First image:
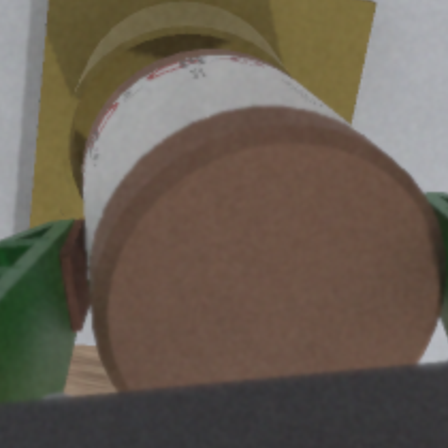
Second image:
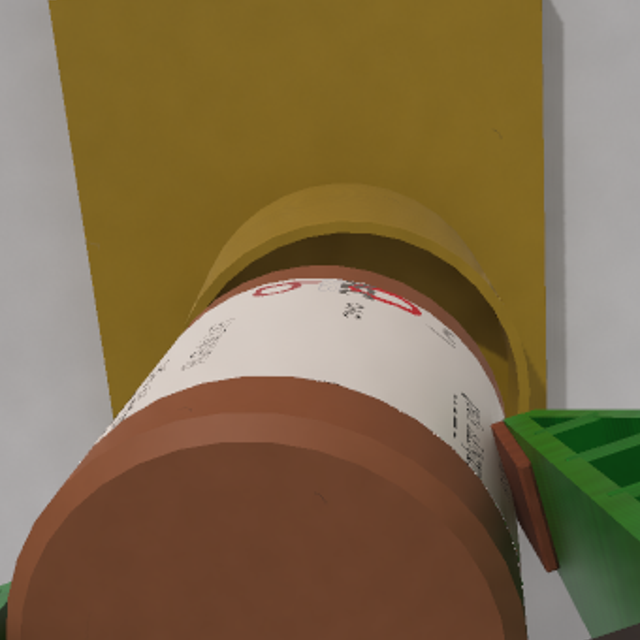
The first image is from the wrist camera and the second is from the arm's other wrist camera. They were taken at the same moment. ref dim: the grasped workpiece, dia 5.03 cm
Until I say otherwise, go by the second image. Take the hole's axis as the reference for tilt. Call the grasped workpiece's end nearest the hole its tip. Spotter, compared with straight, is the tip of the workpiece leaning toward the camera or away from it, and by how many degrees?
Toward the camera, 2°

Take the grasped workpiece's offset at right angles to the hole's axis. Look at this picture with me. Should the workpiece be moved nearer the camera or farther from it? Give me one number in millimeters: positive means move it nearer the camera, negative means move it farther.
+0.8 mm

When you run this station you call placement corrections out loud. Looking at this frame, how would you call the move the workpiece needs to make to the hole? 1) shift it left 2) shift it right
2

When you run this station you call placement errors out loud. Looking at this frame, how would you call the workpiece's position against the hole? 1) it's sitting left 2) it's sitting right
1

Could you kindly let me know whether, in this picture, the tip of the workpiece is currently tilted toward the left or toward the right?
The tip is tilted toward the right.

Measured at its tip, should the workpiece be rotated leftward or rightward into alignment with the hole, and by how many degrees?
Leftward, 6°

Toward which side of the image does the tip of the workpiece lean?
Right
